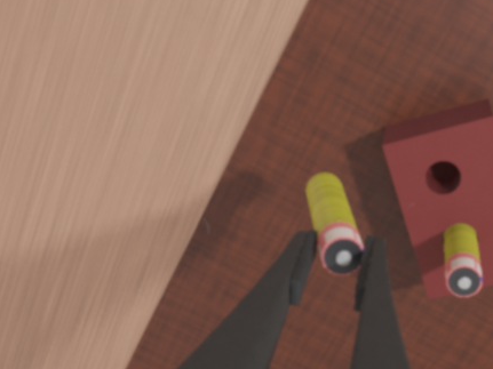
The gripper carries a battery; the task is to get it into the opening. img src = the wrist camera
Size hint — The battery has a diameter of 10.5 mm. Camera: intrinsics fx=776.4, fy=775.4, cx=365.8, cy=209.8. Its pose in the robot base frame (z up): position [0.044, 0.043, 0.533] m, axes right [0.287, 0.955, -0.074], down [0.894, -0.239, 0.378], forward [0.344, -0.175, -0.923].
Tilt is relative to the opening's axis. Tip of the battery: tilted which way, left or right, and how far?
13° to the left
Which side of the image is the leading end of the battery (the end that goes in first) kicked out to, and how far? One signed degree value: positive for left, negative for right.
13°
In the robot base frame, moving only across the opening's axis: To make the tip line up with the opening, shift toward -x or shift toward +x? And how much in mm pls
+x, 14 mm
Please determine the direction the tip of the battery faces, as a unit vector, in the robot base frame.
[-0.08, -0.21, -0.97]
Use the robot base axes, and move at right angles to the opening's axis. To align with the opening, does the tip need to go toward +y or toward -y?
+y
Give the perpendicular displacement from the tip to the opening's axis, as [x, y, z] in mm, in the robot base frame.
[13.6, 32.3, 0.0]
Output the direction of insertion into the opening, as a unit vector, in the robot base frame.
[0.00, 0.00, -1.00]
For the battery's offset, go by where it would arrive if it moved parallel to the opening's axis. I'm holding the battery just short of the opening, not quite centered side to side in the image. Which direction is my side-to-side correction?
Rightward.
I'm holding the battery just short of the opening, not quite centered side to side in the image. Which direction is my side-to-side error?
Leftward.
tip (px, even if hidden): [324, 189]
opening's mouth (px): [443, 177]
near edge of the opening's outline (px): [446, 161]
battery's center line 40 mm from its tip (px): [341, 249]
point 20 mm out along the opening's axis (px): [444, 201]
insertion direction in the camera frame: [0.07, -0.38, 0.92]
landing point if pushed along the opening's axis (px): [332, 164]
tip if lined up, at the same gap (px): [444, 204]
